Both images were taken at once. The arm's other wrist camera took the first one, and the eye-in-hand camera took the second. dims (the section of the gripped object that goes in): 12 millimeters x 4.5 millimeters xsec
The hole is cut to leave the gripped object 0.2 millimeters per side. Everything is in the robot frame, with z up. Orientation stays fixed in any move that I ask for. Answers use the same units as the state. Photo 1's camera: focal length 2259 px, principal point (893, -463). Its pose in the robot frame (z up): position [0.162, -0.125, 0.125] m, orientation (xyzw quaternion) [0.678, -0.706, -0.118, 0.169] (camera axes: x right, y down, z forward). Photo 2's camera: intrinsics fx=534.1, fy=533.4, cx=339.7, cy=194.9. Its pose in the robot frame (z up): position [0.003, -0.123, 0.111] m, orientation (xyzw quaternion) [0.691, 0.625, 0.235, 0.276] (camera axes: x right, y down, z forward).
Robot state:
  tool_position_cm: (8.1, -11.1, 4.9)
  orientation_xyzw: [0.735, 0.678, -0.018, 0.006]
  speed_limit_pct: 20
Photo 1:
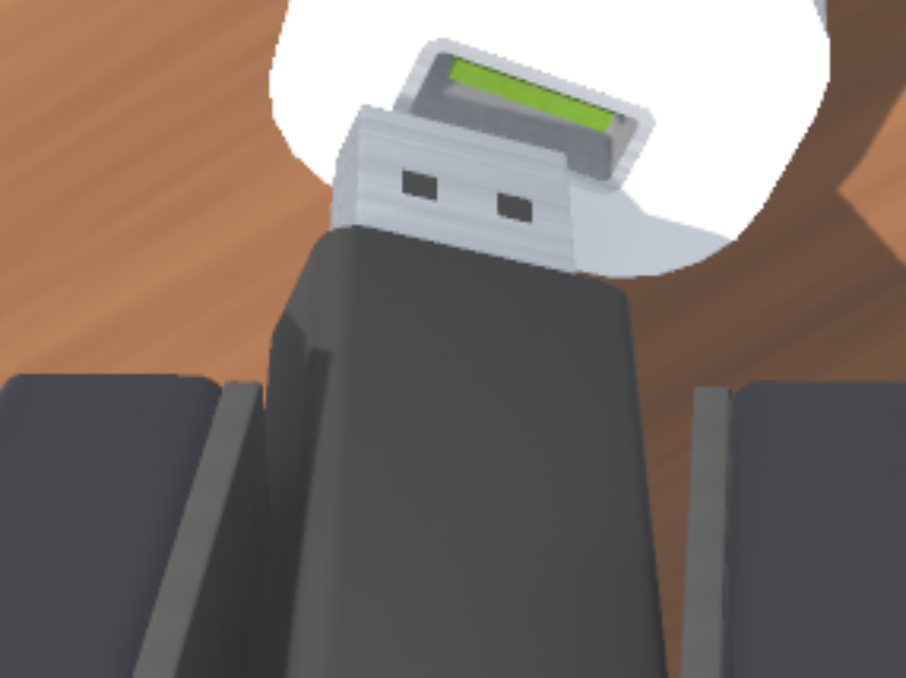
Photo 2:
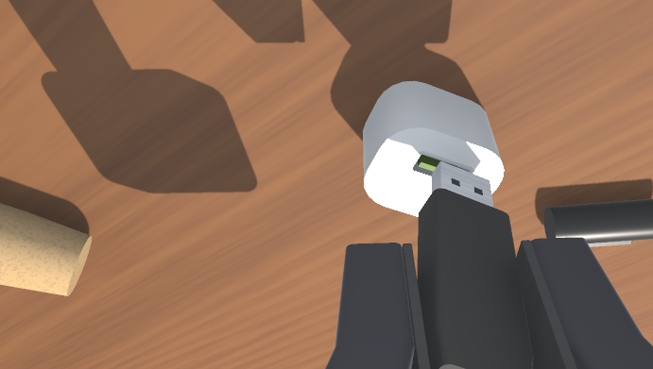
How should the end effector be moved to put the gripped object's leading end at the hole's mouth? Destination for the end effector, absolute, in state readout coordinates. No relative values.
(8.1, -11.5, 4.6)
